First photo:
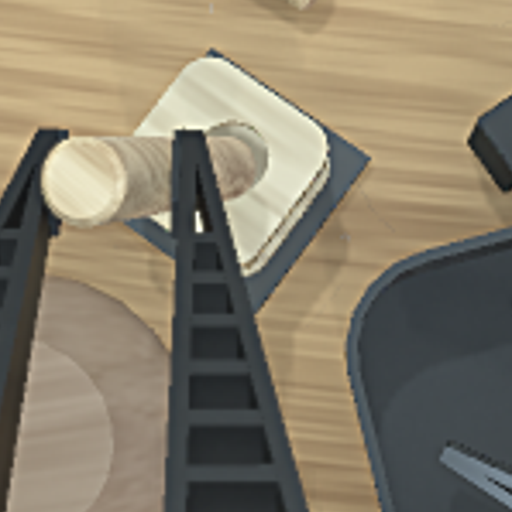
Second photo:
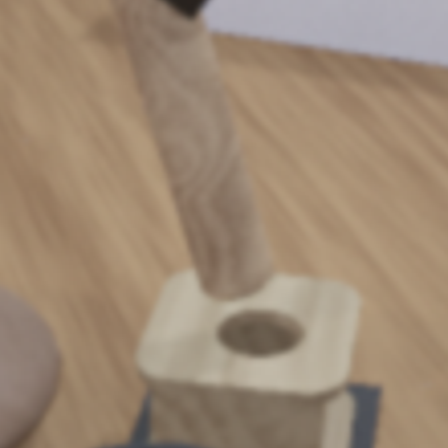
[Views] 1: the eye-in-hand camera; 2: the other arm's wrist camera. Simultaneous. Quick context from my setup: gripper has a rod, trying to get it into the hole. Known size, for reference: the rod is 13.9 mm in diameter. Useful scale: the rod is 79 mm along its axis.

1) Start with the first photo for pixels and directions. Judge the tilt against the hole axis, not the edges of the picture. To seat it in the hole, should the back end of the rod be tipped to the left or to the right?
right

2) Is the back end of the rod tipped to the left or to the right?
left

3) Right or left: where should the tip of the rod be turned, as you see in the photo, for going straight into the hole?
left

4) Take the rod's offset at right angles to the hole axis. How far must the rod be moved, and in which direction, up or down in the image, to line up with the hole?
4 mm up

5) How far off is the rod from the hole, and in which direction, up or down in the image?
4 mm down

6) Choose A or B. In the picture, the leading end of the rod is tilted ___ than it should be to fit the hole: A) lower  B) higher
B
